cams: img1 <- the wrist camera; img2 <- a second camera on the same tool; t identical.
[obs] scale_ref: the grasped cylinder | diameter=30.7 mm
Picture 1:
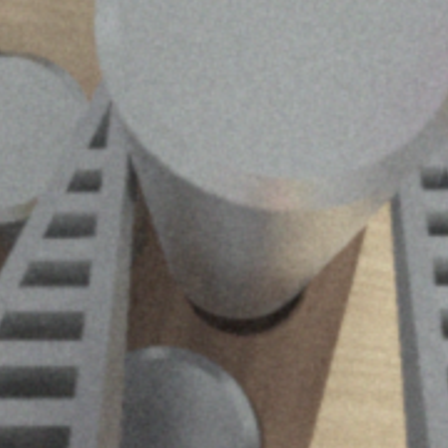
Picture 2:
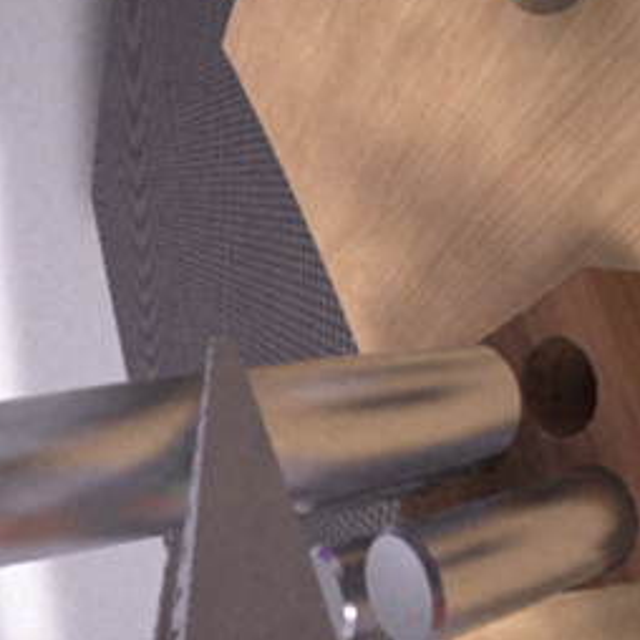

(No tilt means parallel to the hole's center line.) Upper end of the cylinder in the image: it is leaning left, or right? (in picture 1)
right
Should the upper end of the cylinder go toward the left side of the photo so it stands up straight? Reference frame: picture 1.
Yes
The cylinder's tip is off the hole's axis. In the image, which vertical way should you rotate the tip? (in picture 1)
Down
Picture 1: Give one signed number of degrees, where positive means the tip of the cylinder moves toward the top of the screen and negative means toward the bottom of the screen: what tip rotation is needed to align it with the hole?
-3
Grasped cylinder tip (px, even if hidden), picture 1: [239, 244]
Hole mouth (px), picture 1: [243, 270]
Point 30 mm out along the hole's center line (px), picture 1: [240, 247]
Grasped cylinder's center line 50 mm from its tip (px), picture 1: [250, 199]
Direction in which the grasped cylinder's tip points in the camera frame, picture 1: [-0.04, 0.24, 0.97]
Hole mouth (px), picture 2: [556, 388]
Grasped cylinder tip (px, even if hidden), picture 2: [481, 400]
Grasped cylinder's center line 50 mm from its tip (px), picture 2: [332, 426]
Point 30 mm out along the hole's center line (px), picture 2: [491, 398]
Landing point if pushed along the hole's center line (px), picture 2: [556, 388]
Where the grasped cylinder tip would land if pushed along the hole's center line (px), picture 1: [243, 270]
